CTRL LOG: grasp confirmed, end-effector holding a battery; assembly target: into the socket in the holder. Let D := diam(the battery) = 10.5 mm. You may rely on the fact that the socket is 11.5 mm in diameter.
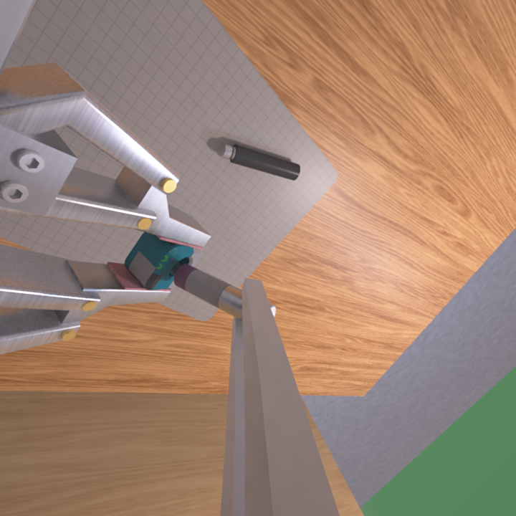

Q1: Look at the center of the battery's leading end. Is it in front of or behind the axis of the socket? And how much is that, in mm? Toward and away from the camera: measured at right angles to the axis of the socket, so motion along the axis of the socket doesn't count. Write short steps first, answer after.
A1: Leading end at [182, 275], socket at [180, 268]
Gap along the axis ≈ 3.3 mm
Pushed straight in, it lands at [177, 270]
Its miss has a component of 1.2 px toward the viewer
Scale that way ≈ 0.98 px/mm
Offset = 1.2 / 0.98 = 1.2 mm
So: 1.2 mm in front
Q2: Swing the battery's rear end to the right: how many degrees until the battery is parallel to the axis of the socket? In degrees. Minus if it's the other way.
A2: -15
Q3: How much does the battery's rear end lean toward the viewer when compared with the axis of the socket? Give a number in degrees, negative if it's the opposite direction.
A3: 16
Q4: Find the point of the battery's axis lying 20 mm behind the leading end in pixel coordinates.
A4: [218, 293]
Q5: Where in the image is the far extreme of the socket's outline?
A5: [184, 272]
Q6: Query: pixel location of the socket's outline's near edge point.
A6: [176, 264]
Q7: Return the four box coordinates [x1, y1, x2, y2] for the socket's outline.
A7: [170, 258, 191, 278]
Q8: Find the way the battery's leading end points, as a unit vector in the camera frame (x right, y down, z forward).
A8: [-0.83, -0.34, 0.44]
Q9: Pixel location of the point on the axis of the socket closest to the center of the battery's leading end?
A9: [185, 273]
